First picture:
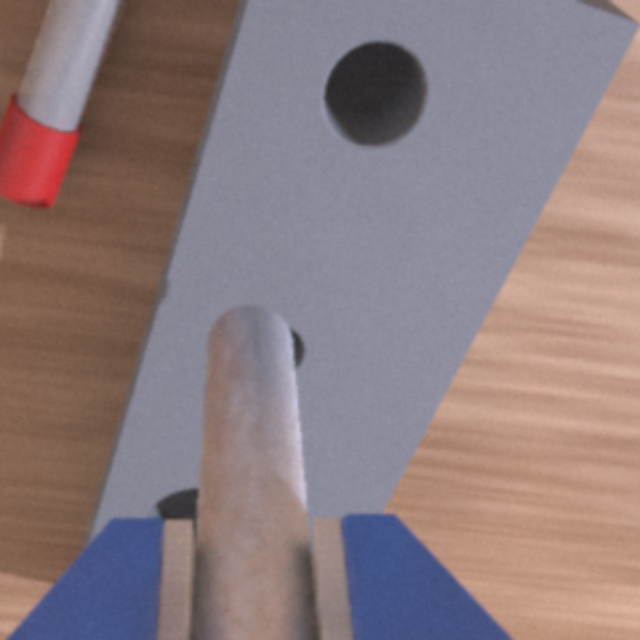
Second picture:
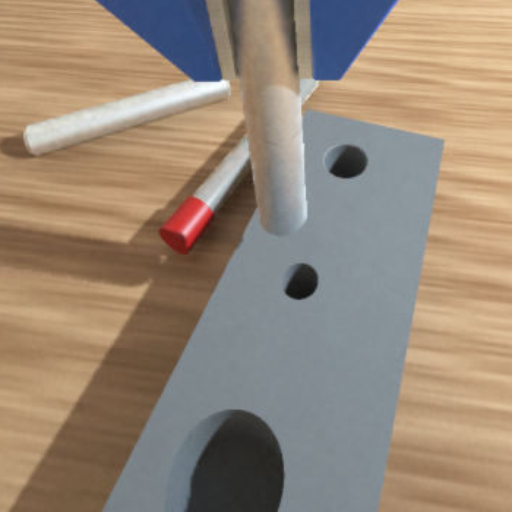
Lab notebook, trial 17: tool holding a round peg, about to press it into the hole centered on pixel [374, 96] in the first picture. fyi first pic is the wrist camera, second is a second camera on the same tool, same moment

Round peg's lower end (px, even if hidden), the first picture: (249, 338)
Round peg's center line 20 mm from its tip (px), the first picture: (250, 427)
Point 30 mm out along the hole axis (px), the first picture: (405, 190)
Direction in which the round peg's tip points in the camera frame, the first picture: [0.03, -0.61, 0.79]
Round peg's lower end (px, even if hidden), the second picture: (283, 218)
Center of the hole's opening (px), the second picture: (345, 160)
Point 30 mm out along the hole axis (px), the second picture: (345, 76)
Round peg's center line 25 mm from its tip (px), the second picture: (275, 139)
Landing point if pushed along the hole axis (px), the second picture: (286, 246)
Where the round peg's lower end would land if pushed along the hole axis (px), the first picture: (249, 297)

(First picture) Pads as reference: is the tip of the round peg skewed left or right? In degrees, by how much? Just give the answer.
0°

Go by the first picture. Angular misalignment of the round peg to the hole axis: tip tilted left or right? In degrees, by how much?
1° left

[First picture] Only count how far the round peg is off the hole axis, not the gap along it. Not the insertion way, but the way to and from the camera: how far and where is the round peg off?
23 mm too far from the camera

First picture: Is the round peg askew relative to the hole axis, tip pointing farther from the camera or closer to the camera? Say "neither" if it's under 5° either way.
neither

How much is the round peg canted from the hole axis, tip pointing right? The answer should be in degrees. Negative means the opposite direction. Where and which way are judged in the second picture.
-1
